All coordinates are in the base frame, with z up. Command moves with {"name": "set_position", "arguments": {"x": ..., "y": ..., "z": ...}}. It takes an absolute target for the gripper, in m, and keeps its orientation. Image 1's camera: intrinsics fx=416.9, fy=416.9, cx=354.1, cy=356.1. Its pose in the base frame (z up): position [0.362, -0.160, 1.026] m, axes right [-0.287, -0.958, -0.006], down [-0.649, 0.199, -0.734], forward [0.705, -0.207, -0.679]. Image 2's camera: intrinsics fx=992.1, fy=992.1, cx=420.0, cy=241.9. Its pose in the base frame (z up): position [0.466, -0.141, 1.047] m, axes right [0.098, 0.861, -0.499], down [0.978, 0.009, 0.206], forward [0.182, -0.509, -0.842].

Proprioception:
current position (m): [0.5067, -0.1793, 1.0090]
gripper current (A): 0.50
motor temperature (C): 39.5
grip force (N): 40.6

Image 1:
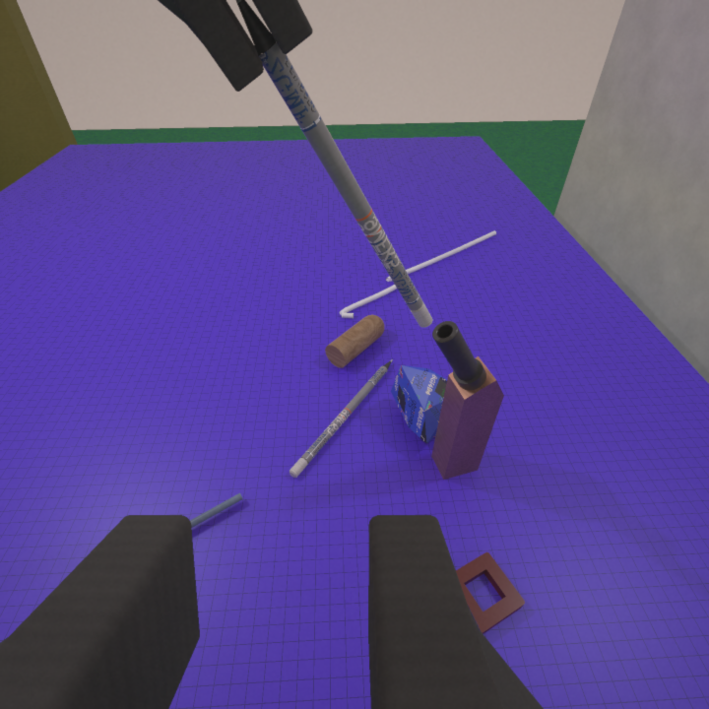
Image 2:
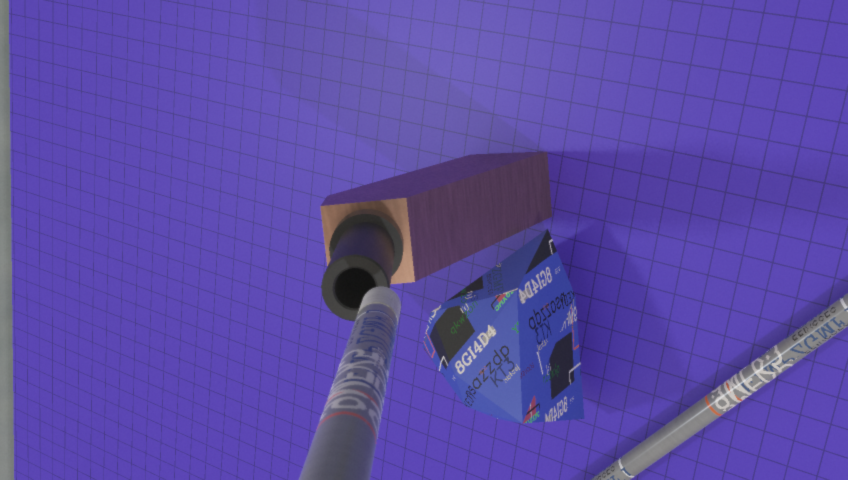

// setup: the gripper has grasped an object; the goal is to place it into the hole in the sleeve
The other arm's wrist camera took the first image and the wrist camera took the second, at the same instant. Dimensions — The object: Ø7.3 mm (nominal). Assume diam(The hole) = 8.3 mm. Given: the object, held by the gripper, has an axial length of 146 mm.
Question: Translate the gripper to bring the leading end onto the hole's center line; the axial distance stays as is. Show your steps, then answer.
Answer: Now at [0.5067, -0.1793, 1.0090]
Move by [-0.0008, -0.0049, 0.0028]
x: 0.5067 - 0.0008 = 0.5059
y: -0.1793 - 0.0049 = -0.1842
z: 1.0090 + 0.0028 = 1.0118
So: {"name": "set_position", "arguments": {"x": 0.5059, "y": -0.1842, "z": 1.0118}}

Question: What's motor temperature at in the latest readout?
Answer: 39.5 C
